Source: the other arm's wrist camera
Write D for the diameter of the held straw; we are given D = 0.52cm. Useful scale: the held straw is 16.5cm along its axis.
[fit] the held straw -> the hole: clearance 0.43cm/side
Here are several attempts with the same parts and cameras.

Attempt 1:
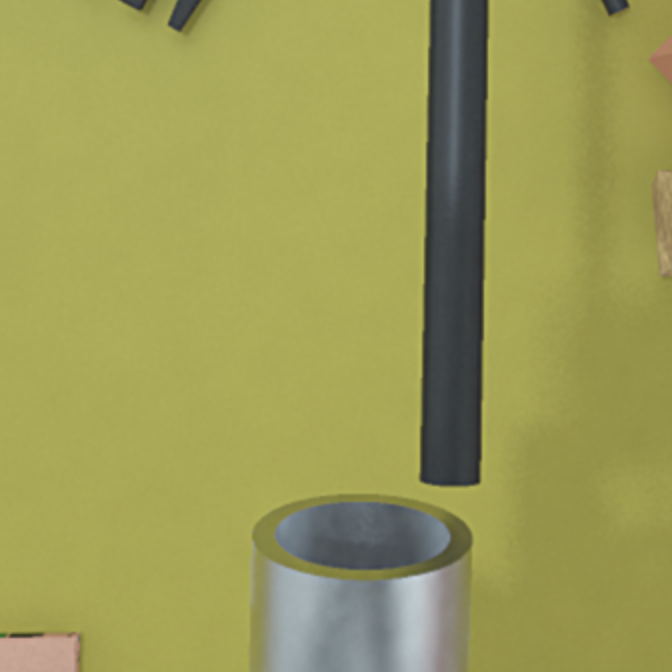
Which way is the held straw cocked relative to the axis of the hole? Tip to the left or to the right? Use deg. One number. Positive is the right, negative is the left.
0

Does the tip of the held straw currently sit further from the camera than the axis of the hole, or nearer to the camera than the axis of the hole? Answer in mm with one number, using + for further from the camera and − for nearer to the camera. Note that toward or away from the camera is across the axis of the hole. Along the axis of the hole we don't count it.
+6

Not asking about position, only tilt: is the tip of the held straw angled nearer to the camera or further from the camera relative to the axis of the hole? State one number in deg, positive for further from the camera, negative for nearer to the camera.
-9
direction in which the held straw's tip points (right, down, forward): [-0.02, 0.99, -0.10]

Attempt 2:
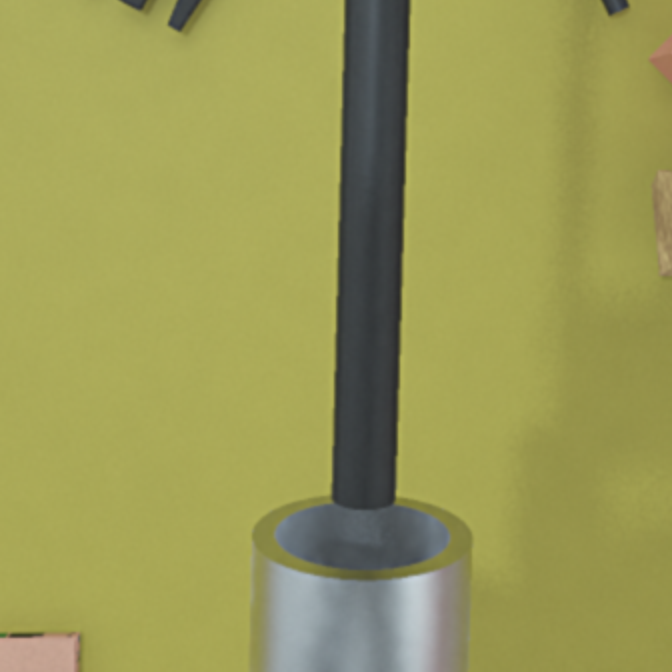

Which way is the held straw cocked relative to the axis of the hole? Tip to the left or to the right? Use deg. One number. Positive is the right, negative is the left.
0

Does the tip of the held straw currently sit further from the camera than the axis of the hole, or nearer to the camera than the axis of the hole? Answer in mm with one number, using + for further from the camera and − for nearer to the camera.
0

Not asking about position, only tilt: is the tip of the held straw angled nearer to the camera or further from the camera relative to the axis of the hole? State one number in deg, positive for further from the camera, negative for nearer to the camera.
0
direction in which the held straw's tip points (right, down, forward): [-0.03, 1.00, 0.06]

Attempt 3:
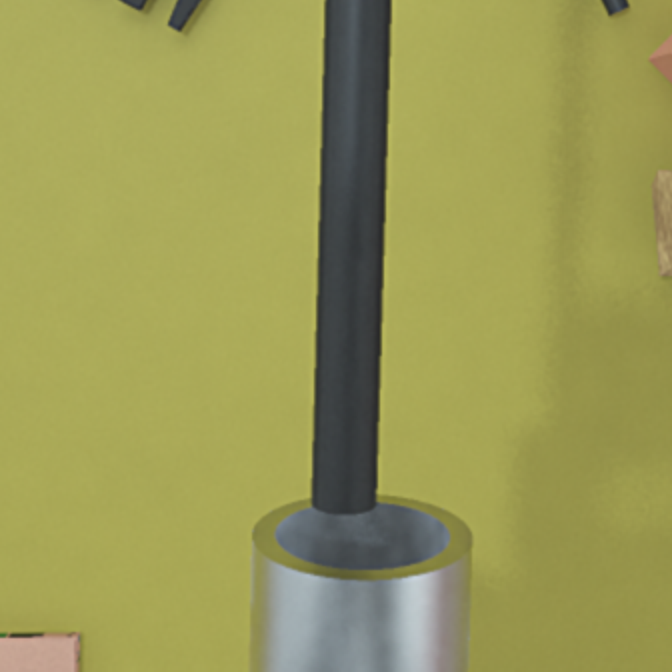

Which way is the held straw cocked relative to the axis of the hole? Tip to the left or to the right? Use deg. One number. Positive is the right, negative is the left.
0

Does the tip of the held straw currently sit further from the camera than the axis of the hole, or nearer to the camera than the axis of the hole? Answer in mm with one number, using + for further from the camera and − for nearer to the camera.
-2

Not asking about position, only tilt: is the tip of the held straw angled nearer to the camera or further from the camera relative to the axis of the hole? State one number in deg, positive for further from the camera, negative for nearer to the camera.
0
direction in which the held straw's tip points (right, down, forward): [-0.03, 1.00, 0.06]

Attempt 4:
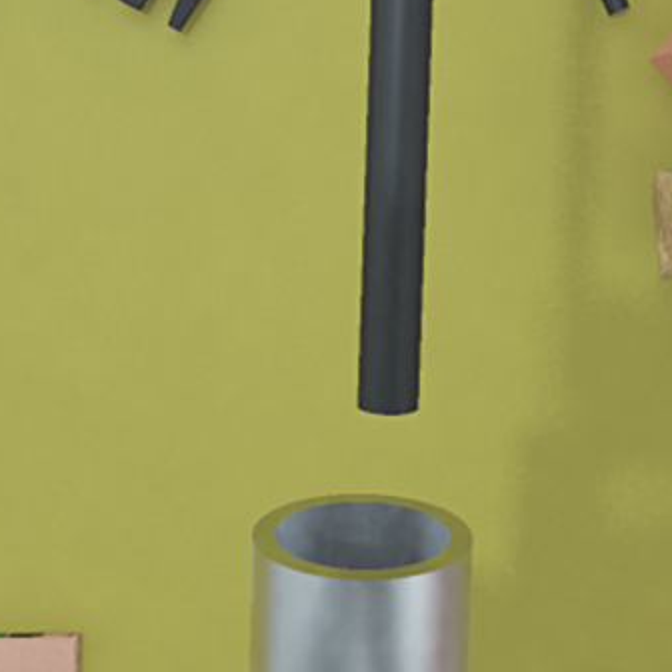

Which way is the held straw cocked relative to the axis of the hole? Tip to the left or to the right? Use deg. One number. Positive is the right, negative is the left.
0

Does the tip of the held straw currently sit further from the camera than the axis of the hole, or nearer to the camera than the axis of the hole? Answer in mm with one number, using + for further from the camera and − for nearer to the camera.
+5

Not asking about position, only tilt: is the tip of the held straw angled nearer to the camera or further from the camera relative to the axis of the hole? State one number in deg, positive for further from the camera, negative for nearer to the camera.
-1
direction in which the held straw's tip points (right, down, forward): [-0.03, 1.00, 0.04]
